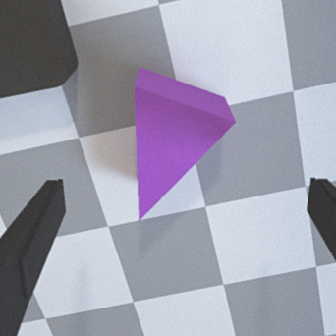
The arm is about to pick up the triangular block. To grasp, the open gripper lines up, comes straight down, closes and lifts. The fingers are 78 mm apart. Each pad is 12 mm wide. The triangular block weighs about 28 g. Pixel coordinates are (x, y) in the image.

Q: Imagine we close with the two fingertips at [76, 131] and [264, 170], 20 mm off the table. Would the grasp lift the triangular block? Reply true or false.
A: true
